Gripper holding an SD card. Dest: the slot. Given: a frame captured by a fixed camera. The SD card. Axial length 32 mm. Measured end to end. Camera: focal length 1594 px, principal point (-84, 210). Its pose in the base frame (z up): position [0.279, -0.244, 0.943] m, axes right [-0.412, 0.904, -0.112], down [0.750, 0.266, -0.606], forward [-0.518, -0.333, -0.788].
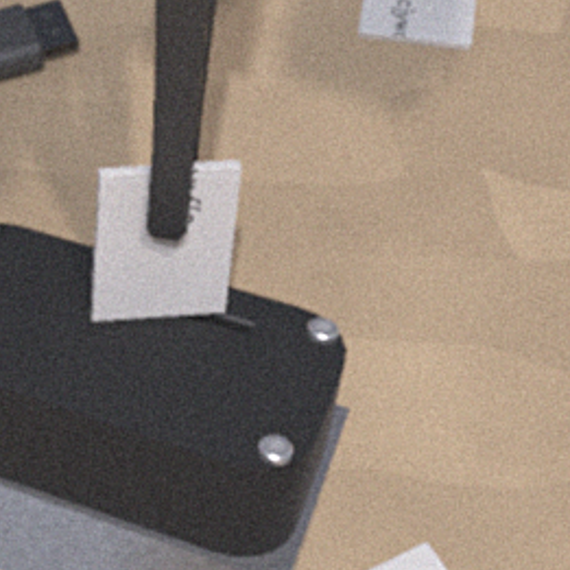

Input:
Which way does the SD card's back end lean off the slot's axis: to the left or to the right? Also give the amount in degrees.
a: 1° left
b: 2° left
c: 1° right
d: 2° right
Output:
b
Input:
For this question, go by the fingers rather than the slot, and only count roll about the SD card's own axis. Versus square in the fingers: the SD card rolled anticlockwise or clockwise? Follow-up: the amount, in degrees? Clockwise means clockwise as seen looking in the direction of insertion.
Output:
anticlockwise, 20°
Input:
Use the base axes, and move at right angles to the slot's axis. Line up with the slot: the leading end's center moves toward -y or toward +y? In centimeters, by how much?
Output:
+y, 0.38 cm
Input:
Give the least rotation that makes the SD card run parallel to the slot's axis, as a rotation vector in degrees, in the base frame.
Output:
[-2, 1, -1]
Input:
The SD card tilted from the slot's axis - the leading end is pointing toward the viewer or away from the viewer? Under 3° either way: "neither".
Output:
neither
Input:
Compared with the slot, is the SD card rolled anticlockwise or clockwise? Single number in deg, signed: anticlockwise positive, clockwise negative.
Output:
+30
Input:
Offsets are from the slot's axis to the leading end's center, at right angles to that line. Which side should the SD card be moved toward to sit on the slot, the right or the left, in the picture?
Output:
right
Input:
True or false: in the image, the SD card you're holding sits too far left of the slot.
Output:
True
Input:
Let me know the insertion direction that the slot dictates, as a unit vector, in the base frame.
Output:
[0.28, 0.00, -0.96]
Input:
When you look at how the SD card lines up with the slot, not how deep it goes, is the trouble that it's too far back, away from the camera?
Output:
No
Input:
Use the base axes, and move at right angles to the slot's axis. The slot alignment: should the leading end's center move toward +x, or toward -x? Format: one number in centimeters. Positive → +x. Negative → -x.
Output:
-0.36
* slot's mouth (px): (184, 309)
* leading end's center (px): (157, 313)
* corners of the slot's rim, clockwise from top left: (122, 285), (252, 324), (248, 333), (116, 294)
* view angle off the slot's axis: 49°
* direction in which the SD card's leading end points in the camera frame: [0.02, 0.81, 0.59]
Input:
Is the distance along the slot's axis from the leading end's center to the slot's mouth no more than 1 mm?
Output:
yes
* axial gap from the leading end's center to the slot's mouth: 0.05 cm
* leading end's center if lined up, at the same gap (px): (184, 307)
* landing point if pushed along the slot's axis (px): (157, 315)
